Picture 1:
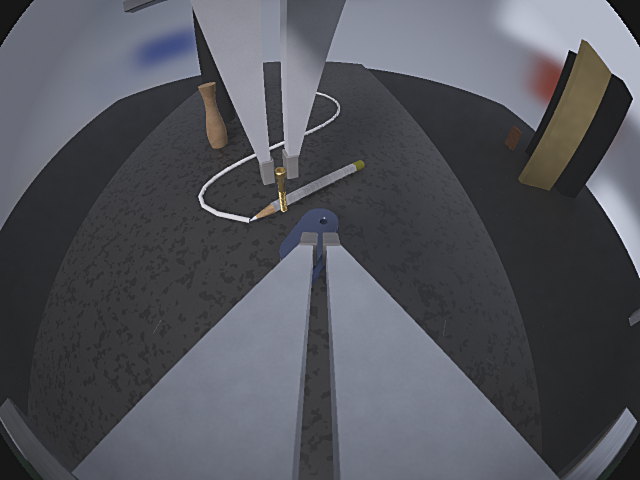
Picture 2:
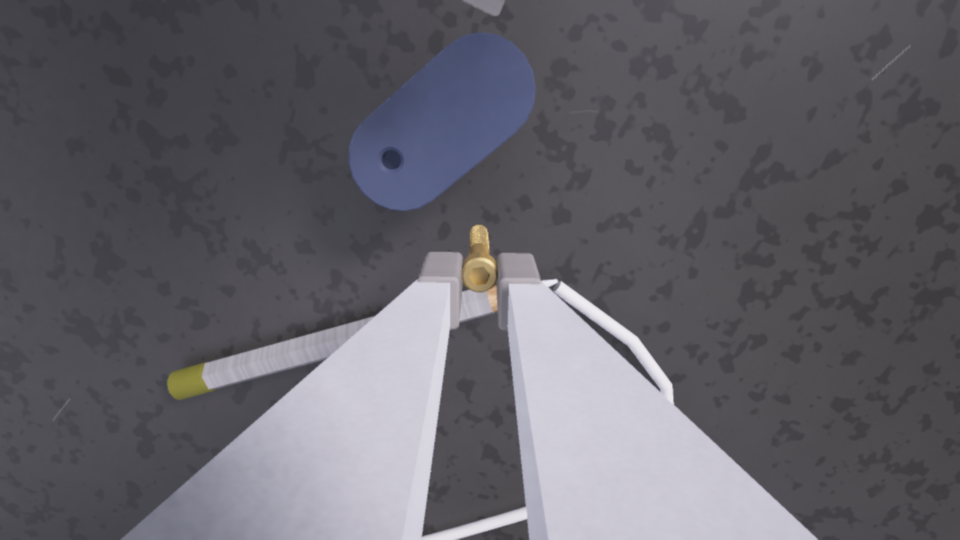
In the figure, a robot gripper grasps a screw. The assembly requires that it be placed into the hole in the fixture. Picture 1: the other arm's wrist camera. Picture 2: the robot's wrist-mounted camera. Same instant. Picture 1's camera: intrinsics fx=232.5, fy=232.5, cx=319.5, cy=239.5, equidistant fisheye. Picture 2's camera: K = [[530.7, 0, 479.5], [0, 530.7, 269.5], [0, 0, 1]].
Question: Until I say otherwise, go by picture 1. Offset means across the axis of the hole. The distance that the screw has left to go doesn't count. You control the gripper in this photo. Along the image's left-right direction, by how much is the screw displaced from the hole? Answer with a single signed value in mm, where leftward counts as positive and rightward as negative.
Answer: +28.7 mm
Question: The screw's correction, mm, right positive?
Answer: 28.7 mm
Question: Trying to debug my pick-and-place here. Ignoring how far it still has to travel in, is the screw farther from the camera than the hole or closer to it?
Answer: Farther
